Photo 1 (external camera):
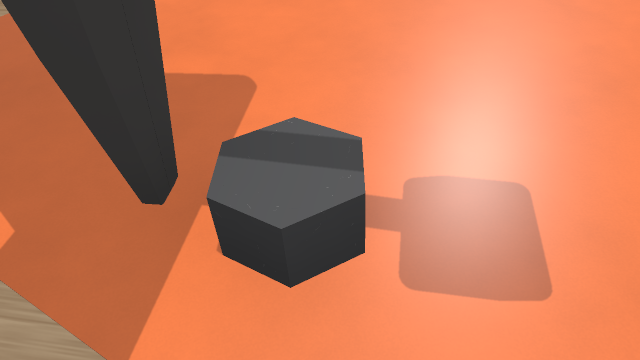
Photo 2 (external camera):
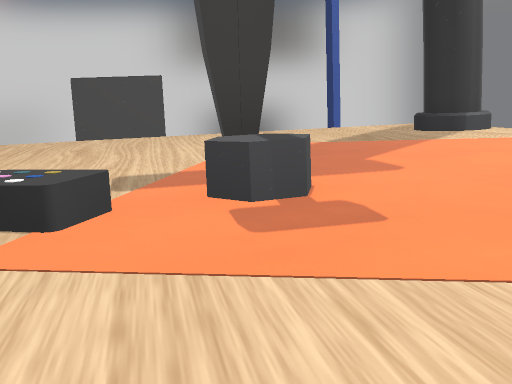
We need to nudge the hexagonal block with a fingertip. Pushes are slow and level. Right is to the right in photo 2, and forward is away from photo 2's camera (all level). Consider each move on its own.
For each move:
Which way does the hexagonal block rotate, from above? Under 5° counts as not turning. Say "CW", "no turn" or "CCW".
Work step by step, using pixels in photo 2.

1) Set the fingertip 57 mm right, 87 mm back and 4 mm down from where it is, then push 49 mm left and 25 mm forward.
Center of mass: (260, 164)
Path: (370, 187) to (254, 183)
Looking along the push, its line passes 15 mm left of the center of mass.
Pushing on the left turns it clockwise.
Answer: CW

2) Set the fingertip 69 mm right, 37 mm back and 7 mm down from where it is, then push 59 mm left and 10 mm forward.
Center of mass: (260, 164)
Path: (375, 176) to (260, 178)
Looking along the push, its line passes 19 mm right of the center of mass.
Pushing on the right turns it counterclockwise.
Answer: CCW

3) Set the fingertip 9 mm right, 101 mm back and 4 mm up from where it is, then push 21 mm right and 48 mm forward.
Center of mass: (260, 164)
Path: (256, 177) to (299, 161)
Looking along the push, its line passes 20 mm right of the center of mass.
Pushing on the right turns it counterclockwise.
Answer: CCW

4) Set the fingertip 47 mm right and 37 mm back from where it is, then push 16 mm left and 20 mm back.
Center of mass: (260, 164)
Path: (331, 164) to (302, 171)
Looking along the push, its line passes 22 mm left of the center of mass.
Pushing on the left turns it clockwise.
Answer: CW

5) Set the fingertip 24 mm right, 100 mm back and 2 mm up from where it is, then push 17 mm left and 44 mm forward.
Center of mass: (260, 164)
Path: (293, 180) to (252, 168)
Looking along the push, its line passes 7 mm left of the center of mass.
Pushing on the left turns it clockwise.
Answer: CW

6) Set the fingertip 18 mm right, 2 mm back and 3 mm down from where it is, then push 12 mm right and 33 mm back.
Center of mass: (260, 164)
Path: (271, 164) to (297, 170)
Looking along the push, its line passes 22 mm left of the center of mass.
Pushing on the left turns it clockwise.
Answer: CW

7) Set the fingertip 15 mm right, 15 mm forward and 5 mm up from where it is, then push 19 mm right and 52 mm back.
Center of mass: (260, 164)
Path: (266, 148) to (306, 156)
Looking along the push, its line passes 26 mm left of the center of mass.
Pushing on the left turns it clockwise.
Answer: CW

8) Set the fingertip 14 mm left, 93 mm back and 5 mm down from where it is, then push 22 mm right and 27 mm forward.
Center of mass: (260, 164)
Path: (201, 198) to (255, 186)
Looking along the push, its line passes 10 mm right of the center of mass.
Pushing on the right turns it counterclockwise.
Answer: CCW
